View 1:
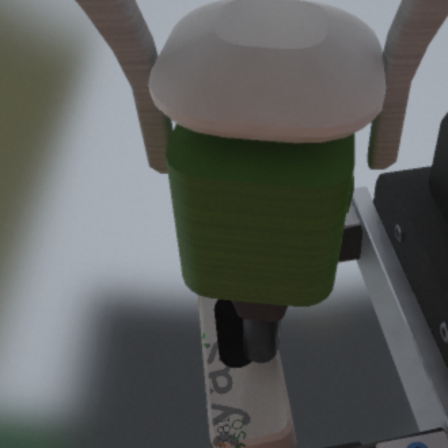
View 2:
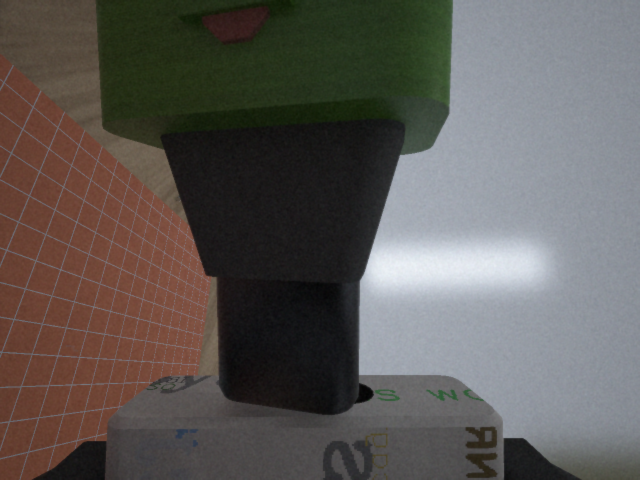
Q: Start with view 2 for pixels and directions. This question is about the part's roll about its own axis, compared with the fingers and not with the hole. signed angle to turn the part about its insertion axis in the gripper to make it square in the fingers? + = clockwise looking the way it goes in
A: -6.3°
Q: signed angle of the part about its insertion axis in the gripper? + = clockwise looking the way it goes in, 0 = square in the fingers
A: +6.3°
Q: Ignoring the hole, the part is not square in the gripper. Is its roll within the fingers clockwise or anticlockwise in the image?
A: Clockwise
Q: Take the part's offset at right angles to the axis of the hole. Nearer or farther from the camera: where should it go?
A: farther
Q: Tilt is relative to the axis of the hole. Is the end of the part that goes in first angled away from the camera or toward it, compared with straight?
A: away
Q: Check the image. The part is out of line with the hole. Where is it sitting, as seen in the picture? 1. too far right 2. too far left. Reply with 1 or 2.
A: 2
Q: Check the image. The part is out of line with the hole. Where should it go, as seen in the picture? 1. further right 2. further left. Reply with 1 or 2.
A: 1
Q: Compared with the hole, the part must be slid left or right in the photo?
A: Right
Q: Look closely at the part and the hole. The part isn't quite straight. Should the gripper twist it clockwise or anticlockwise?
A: anticlockwise
